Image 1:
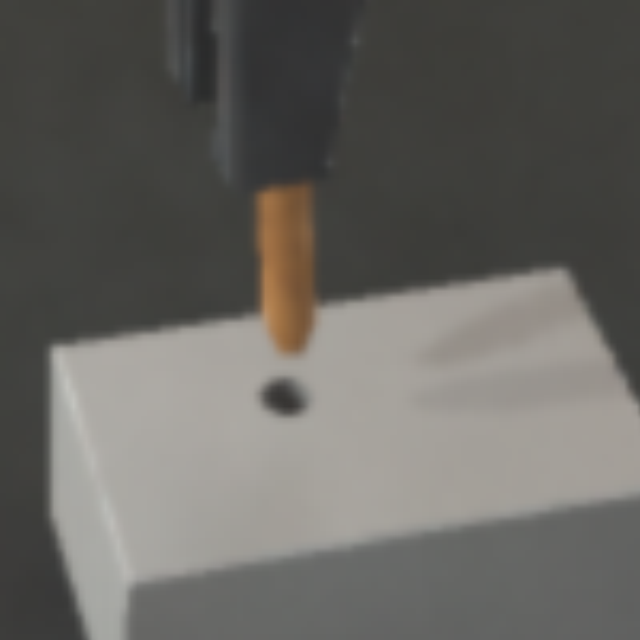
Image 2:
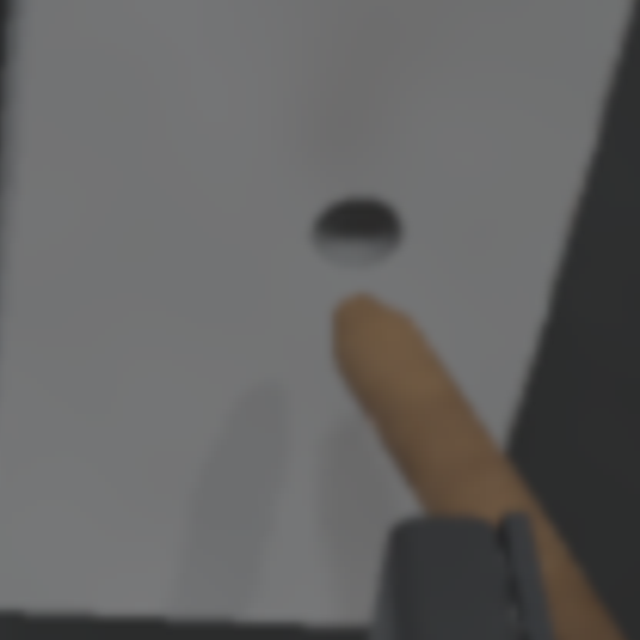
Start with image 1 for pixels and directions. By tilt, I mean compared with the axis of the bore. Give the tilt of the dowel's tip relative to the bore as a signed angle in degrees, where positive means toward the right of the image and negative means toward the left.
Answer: +6°
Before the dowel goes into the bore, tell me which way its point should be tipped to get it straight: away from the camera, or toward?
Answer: Away
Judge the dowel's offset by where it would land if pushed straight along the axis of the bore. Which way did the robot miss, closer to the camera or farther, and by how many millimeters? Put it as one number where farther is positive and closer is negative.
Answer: -1.2 mm
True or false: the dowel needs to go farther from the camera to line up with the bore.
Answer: True
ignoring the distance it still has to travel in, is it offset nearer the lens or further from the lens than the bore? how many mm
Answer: nearer the lens, 1.2 mm
